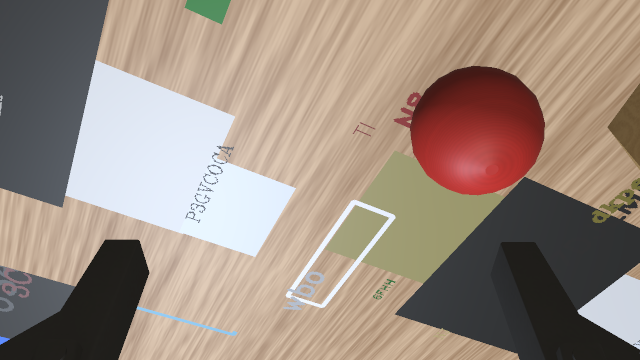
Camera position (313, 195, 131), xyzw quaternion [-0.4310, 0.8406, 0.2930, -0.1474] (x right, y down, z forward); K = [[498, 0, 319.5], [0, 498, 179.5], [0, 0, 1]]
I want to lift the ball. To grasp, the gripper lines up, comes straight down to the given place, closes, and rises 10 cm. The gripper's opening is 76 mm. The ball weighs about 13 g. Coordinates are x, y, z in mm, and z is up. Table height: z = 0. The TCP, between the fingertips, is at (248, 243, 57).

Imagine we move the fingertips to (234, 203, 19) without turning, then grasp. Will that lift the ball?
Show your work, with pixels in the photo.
Open fingertips: (328, 121) and (619, 123)
Their height above the table: 19 mm
Way in: clear.
The fingers overlap it by 15 mm from their tips.
Width at the pads: 33 mm
Once gripped, the pads press on it about 10° from head-on.
Weight: about 13 g
Center of mass: (474, 131), 4 mm horizontally from the middle of where it's gripped
The pads can hold that.
Answer: Yes.

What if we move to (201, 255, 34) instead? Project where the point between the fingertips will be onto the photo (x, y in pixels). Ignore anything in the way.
(376, 306)

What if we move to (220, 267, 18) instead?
(311, 248)

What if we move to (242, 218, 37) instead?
(422, 169)

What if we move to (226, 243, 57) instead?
(374, 310)
